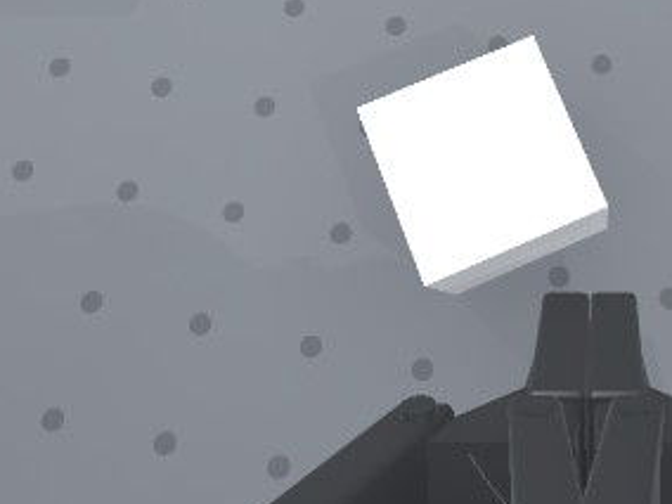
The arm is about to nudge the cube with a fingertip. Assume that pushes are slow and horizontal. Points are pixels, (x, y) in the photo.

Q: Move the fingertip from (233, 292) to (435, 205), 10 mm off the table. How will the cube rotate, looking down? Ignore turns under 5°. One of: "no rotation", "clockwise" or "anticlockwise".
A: no rotation
